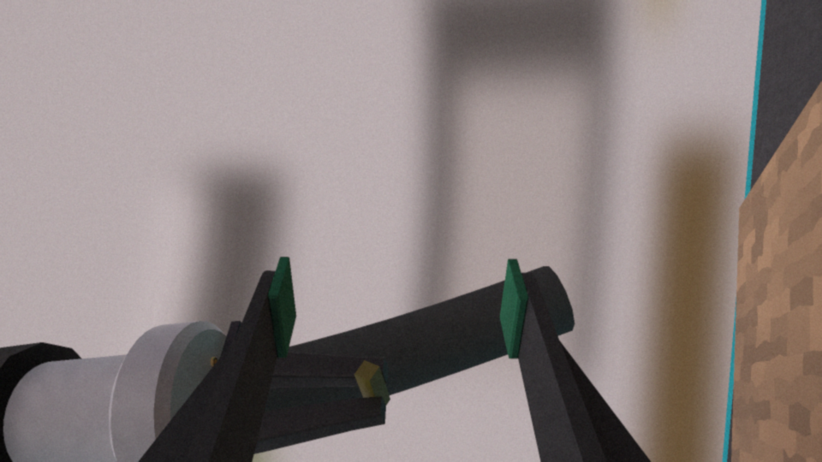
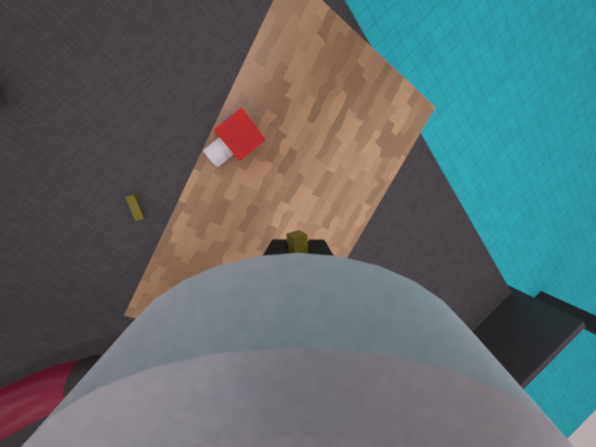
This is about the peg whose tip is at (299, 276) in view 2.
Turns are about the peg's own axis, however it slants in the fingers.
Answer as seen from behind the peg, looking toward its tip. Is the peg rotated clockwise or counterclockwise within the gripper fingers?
Counterclockwise

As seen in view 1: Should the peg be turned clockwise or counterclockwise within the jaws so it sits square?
Counterclockwise

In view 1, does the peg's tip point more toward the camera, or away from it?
Toward

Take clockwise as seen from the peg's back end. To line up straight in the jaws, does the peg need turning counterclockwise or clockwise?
Clockwise
